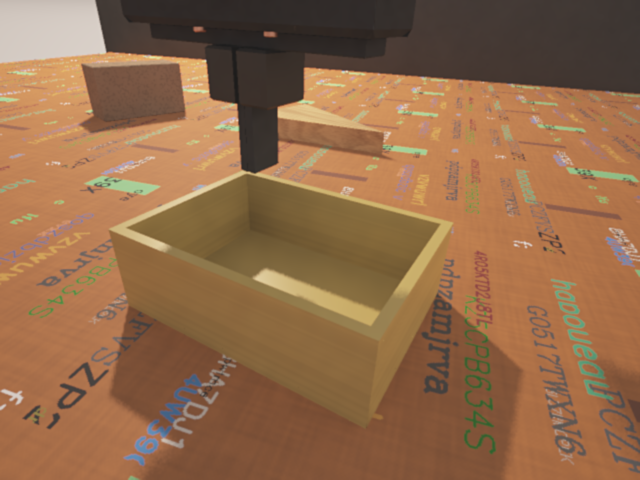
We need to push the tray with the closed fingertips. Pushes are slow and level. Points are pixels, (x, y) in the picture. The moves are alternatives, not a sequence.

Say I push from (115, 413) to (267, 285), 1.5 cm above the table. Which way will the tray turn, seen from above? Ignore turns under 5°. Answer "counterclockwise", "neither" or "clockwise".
neither

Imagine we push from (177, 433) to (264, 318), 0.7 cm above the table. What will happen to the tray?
It slides along with almost no turn.

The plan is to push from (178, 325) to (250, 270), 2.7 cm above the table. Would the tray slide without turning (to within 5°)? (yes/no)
yes

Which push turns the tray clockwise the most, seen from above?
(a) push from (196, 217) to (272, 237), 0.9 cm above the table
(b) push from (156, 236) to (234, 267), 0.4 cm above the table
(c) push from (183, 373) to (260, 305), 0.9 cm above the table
(a)

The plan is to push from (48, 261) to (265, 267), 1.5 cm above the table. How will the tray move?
It slides along with almost no turn.

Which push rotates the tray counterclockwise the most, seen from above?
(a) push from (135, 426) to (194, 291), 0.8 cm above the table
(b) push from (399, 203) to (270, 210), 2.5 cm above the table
(b)
